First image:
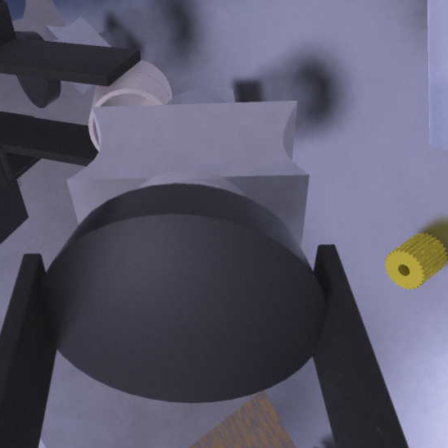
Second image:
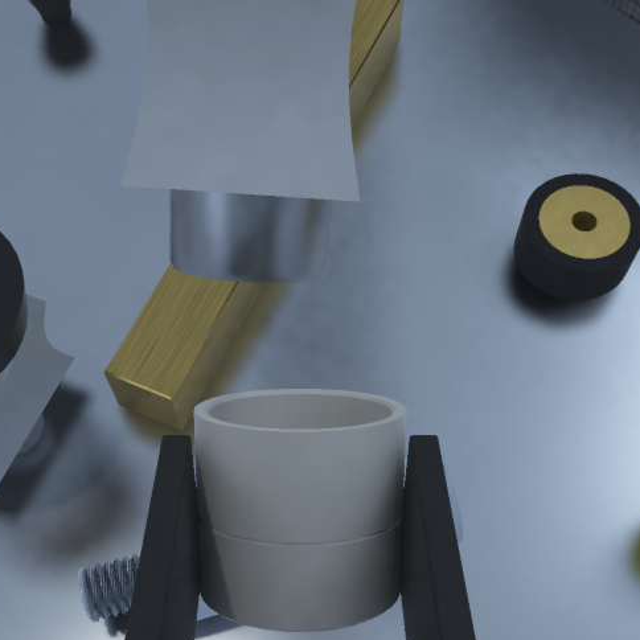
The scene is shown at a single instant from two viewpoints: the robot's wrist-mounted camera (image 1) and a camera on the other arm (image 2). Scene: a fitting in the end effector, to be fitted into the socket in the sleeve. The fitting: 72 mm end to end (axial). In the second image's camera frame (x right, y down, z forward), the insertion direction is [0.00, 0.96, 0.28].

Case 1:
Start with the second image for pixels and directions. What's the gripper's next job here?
Swing the fitting's back end 3.5° left and 5.2° away from the camera, pivoting on its tip. Move the fitting 6 mm right and 21 mm toward the camera. Then push it straight in.
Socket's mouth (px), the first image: (130, 129)
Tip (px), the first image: (197, 126)
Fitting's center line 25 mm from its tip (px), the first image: (193, 179)
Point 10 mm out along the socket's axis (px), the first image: (129, 145)
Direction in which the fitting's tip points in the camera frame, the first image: [0.05, -0.73, 0.68]
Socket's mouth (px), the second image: (300, 407)
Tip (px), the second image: (249, 270)
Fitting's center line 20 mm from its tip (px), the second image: (255, 115)
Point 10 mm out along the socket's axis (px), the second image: (300, 325)
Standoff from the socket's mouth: 15 mm
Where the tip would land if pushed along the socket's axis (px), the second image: (250, 379)
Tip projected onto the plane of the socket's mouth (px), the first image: (195, 102)
